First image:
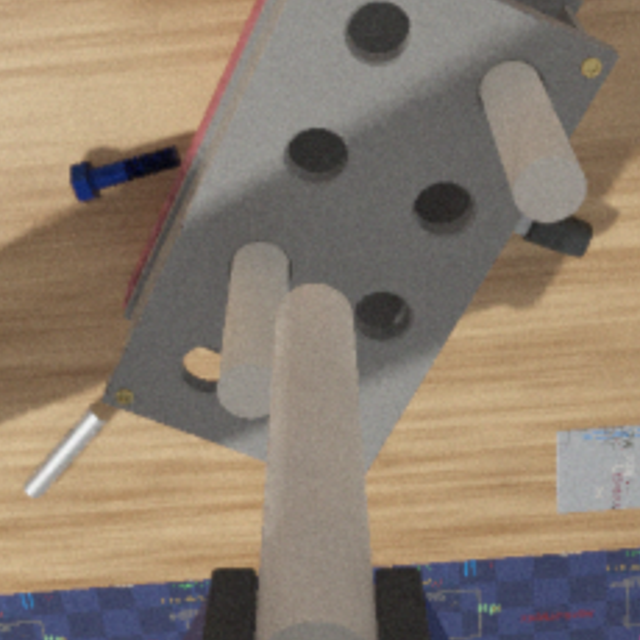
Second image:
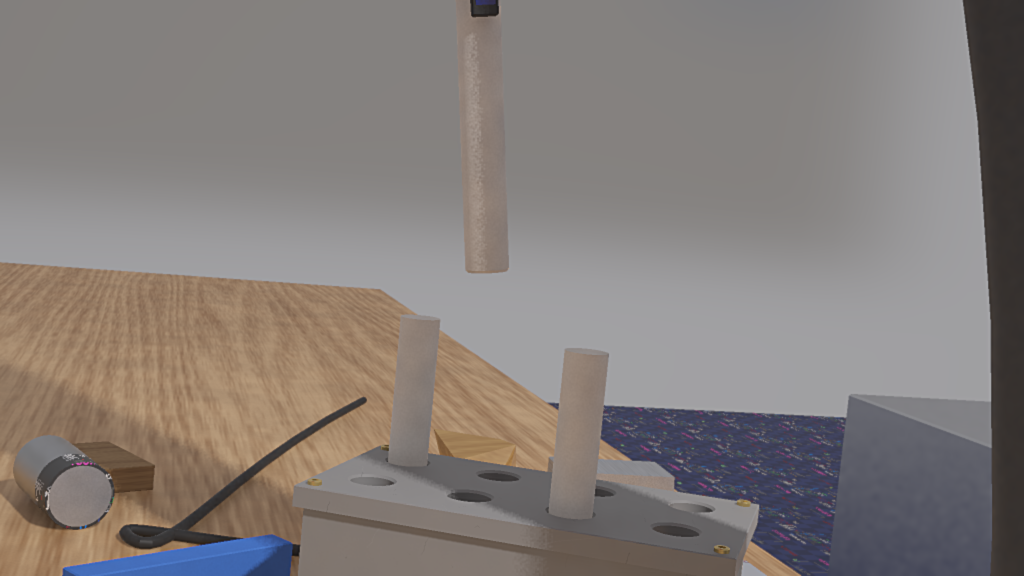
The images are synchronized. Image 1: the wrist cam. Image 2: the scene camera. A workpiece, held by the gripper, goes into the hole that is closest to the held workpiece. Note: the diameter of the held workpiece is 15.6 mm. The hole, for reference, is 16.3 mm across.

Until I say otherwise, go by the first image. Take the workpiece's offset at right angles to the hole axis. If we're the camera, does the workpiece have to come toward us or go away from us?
away from us
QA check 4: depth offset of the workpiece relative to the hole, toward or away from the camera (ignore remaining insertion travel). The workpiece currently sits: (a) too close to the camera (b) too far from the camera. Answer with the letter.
a
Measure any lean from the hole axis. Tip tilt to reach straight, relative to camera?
7.3° toward the camera.
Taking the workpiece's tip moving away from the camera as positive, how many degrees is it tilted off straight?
7.3°
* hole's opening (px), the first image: (317, 157)
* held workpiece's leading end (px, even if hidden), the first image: (314, 316)
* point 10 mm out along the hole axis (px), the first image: (317, 173)
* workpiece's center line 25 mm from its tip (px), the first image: (314, 373)
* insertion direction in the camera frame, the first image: [0.00, -0.46, 0.89]
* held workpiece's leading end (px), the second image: (487, 271)
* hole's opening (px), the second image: (469, 495)
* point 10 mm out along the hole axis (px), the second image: (472, 468)
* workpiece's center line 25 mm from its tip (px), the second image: (484, 201)
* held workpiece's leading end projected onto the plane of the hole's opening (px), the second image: (466, 495)
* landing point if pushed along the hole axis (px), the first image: (314, 152)
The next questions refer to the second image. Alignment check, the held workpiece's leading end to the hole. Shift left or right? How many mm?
1.2 mm right
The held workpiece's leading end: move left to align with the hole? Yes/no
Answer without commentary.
no
